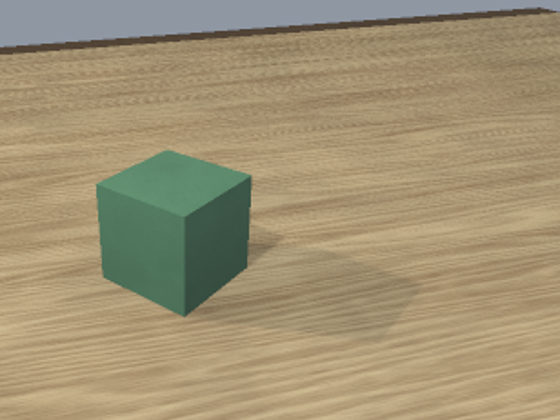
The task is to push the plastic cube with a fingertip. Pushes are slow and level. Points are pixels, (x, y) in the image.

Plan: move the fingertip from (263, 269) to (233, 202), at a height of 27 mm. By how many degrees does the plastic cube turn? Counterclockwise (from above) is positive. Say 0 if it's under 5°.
20
